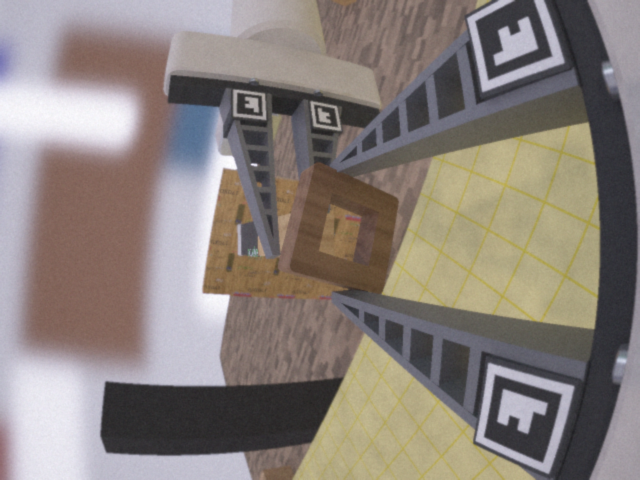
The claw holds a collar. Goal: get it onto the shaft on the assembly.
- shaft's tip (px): (314, 235)
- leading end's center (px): (334, 233)
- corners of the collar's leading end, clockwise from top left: (301, 169), (381, 203), (364, 293), (276, 270)
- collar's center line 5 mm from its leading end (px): (342, 231)
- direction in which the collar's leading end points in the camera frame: [-0.46, 0.10, 0.88]
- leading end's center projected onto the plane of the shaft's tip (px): (309, 235)
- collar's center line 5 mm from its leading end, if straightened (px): (342, 232)
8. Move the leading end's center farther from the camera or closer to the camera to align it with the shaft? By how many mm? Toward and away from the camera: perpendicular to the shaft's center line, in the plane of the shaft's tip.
farther, 2.0 mm
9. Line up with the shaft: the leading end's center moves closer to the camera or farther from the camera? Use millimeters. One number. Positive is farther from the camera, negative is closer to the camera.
+2.0
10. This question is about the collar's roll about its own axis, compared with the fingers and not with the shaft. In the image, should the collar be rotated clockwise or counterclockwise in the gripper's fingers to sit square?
counterclockwise
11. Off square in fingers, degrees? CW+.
+17°
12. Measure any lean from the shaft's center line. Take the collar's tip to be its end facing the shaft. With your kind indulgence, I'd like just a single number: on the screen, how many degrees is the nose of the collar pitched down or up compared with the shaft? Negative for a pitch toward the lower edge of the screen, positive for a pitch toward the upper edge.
-3°
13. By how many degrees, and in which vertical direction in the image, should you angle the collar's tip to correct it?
3° up
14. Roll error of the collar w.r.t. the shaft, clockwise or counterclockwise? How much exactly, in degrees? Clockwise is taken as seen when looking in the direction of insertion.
clockwise, 17°
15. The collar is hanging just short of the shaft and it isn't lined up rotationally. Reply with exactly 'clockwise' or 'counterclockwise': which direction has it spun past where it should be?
clockwise
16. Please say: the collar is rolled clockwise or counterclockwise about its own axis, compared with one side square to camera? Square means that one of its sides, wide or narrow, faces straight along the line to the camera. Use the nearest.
clockwise
